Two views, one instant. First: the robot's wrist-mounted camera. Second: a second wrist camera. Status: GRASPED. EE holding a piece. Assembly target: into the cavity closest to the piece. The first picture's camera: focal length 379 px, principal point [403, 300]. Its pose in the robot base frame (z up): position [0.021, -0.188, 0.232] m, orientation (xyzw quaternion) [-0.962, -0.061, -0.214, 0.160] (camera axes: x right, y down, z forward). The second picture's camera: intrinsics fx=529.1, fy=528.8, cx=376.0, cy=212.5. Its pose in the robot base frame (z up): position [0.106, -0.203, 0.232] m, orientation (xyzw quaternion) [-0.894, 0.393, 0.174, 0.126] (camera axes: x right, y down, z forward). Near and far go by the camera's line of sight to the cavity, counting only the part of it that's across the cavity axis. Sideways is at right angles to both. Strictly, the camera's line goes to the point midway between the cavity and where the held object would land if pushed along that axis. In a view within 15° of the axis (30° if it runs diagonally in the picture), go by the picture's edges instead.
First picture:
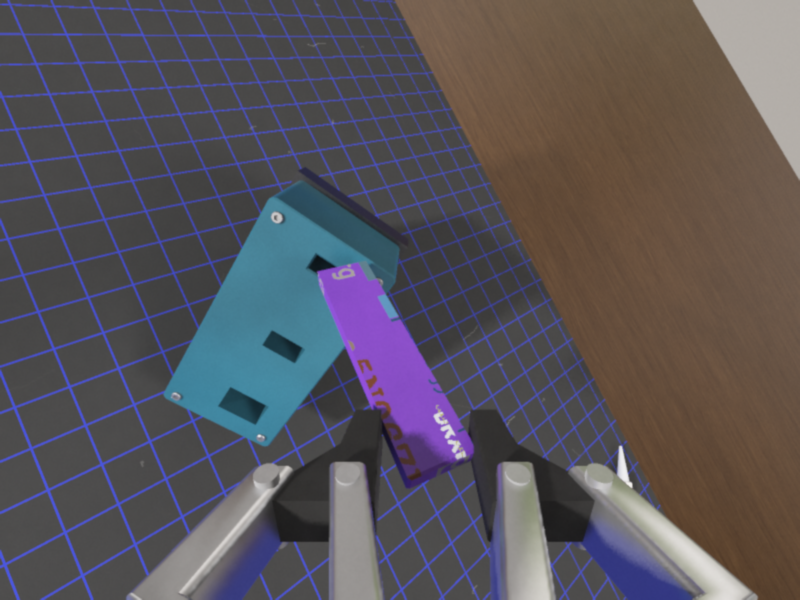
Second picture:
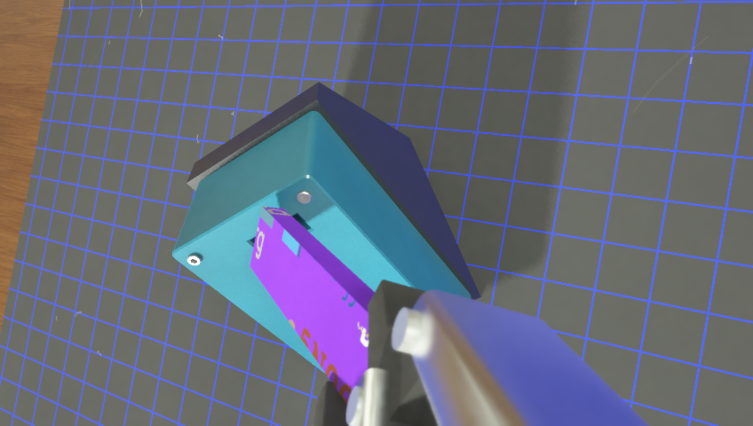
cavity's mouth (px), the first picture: [332, 275]
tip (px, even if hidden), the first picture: [342, 271]
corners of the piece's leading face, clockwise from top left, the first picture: [319, 271], [363, 261], [363, 271], [320, 281]
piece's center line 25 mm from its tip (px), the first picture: [367, 321]
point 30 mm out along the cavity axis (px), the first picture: [313, 314]
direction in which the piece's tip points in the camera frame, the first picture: [-0.41, -0.66, 0.63]
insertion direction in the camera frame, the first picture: [0.03, -0.45, 0.89]
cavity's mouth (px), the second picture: [280, 235]
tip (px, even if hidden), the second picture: [265, 236]
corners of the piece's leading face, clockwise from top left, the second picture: [263, 208], [279, 209], [268, 263], [251, 262]
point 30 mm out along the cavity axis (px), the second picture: [267, 317]
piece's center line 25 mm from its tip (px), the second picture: [297, 273]
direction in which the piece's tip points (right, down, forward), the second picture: [-0.47, -0.31, 0.83]
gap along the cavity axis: 7.2 mm
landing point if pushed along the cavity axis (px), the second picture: [269, 219]
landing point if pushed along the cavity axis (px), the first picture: [345, 264]
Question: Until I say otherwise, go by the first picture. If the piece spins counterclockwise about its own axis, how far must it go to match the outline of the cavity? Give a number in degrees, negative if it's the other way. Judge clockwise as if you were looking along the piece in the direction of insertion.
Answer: -35
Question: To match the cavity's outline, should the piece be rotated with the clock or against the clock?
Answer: with
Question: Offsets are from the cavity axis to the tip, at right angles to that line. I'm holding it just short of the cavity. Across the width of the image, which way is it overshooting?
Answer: To the right.
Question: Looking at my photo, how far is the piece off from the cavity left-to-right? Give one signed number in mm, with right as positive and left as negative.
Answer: +2.4 mm
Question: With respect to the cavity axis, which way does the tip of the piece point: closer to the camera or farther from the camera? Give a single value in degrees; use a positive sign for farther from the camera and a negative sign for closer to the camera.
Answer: -4
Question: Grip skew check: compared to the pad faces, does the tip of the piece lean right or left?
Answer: left
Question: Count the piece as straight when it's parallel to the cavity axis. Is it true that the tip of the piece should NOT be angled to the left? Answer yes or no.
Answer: yes
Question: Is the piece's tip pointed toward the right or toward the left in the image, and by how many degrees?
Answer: Toward the left, 32°
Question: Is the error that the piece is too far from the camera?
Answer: No
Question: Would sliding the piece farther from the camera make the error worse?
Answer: No
